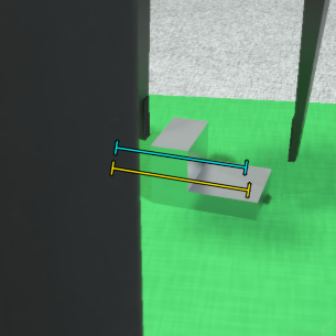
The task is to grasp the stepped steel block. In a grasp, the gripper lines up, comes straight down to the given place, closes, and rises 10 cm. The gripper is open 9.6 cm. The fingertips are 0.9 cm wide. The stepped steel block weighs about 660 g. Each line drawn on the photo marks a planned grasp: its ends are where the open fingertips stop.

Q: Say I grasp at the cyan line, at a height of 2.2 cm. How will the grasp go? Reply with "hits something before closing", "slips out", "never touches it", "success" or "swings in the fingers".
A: success
